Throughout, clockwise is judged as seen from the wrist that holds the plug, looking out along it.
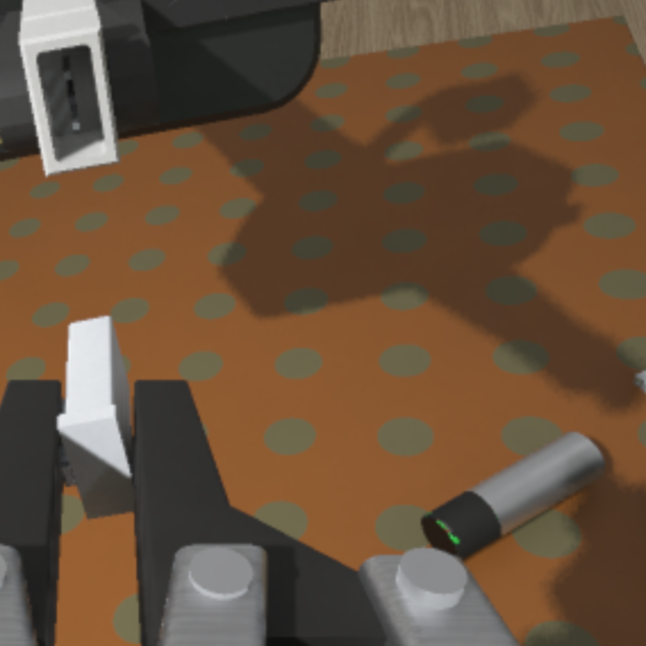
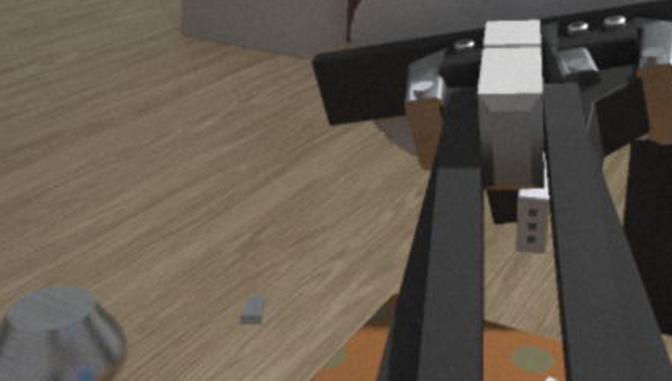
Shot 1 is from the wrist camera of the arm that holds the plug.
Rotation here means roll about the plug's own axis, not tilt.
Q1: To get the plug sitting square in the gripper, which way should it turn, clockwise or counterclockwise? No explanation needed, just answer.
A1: clockwise
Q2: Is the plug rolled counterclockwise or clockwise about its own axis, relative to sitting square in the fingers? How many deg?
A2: counterclockwise, 13.0°
